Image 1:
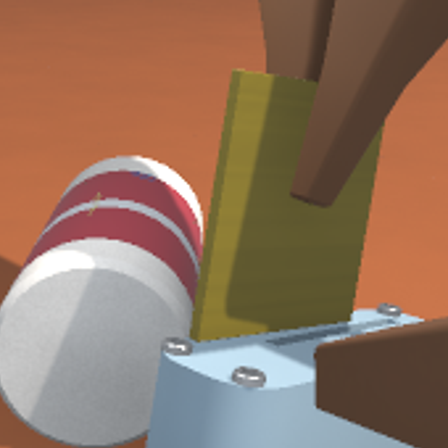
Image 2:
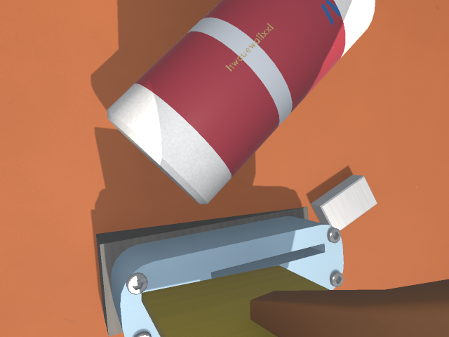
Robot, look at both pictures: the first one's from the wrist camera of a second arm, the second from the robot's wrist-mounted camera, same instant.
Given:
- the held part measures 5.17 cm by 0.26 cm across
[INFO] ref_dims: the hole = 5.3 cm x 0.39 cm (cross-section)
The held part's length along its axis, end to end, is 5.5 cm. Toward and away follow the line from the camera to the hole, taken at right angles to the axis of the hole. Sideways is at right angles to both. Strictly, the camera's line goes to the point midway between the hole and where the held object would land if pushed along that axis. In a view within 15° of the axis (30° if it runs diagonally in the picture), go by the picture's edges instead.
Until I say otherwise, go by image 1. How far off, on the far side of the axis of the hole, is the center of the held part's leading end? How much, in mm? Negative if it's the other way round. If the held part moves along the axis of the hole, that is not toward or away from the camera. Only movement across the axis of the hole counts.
-22
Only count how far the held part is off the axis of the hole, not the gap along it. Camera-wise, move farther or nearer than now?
Farther
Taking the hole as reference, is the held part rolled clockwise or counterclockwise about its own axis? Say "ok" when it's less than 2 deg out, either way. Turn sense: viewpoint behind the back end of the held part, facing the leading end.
Clockwise
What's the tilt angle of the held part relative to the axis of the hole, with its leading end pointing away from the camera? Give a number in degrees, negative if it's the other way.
0
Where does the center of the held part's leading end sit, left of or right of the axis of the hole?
Left
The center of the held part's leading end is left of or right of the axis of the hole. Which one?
Left
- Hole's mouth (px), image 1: (337, 330)
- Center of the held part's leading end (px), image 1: (276, 329)
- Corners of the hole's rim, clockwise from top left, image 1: (263, 340), (388, 318), (400, 322), (277, 346)
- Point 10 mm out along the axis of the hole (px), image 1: (344, 290)
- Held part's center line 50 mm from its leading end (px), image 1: (313, 106)
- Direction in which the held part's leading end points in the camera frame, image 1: [-0.16, 0.99, 0.04]
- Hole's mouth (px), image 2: (273, 261)
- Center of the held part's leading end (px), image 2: (217, 281)
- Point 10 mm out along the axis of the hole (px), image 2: (289, 268)
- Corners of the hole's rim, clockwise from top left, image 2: (211, 272), (324, 243), (325, 252), (211, 282)
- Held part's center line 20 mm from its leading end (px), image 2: (246, 304)
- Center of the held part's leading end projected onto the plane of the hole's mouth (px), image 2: (213, 278)
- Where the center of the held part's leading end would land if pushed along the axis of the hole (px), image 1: (274, 343)
